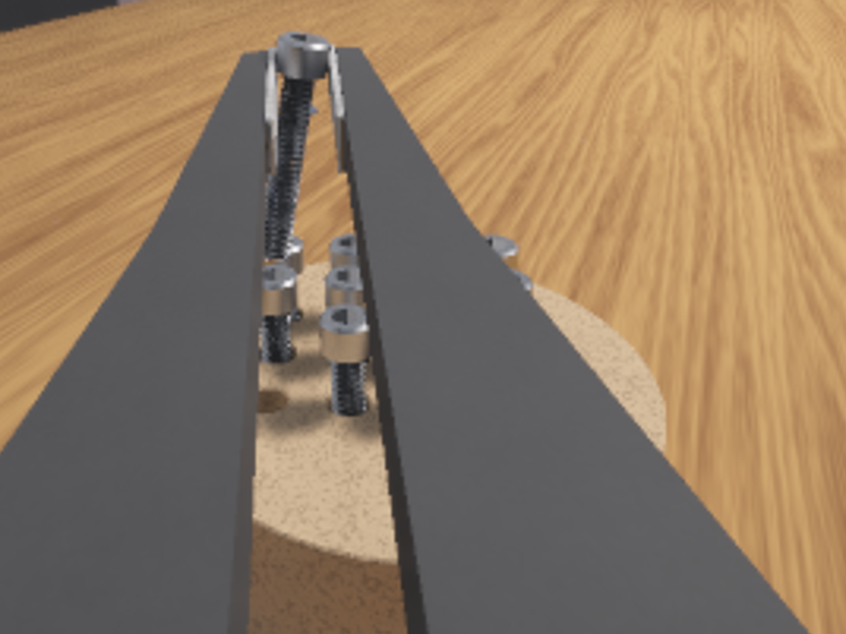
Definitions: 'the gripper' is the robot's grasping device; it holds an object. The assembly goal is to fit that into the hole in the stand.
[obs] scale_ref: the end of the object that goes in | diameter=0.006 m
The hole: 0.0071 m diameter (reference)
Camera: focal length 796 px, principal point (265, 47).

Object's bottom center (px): (273, 254)
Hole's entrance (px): (267, 399)
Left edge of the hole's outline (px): (247, 400)
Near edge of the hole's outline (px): (267, 411)
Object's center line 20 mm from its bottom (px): (288, 152)
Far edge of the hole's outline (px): (266, 386)
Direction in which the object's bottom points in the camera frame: [-0.13, 0.96, 0.25]
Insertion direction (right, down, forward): [0.05, 0.98, 0.19]
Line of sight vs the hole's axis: 55°
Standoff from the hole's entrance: 23.4 mm
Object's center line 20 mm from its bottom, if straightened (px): (267, 149)
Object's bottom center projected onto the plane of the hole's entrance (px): (279, 369)
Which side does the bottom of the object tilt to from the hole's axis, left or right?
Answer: Left
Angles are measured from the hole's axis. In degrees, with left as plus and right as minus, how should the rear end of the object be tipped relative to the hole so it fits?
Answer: +10°
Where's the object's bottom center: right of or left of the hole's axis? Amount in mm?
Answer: 2.5 mm right
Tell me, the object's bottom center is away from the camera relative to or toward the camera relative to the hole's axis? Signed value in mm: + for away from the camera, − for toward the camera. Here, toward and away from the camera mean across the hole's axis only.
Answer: +8.6
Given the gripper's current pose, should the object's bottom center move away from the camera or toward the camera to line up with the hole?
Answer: Toward
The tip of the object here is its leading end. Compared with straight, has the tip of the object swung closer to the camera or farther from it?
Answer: farther
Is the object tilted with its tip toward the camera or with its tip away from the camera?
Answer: It's tilted 3° with its tip away from the camera.
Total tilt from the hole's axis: 11°
